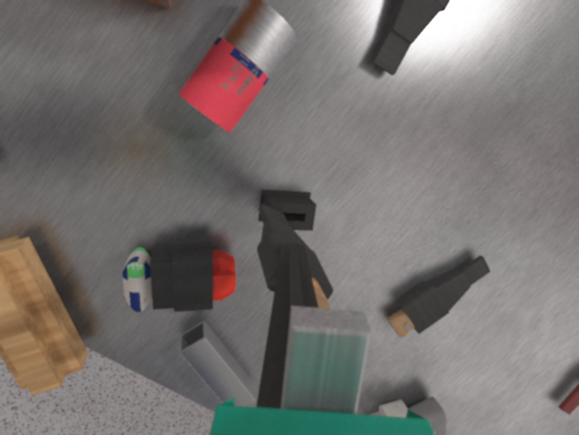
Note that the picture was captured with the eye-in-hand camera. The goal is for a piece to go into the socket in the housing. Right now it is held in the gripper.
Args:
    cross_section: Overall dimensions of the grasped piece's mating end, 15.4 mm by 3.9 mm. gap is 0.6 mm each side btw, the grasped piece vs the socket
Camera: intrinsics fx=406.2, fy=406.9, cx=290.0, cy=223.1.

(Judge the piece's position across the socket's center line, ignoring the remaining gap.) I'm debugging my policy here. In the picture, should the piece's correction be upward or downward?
Downward
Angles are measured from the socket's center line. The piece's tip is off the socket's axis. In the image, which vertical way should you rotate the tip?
Down
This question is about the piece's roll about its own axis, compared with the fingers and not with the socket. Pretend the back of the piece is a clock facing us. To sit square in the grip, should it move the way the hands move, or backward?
It should move backward, 25.0°.
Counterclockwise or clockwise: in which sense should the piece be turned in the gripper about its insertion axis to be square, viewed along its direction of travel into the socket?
Counterclockwise
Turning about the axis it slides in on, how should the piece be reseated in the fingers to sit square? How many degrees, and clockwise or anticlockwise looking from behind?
25.0 degrees anticlockwise
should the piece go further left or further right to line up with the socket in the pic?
further right
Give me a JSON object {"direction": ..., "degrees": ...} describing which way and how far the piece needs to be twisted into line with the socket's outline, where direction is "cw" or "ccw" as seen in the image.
{"direction": "ccw", "degrees": 23.7}
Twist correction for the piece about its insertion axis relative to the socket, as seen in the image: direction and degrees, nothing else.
counterclockwise 23.7°
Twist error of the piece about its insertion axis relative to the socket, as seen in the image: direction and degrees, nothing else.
clockwise 23.7°
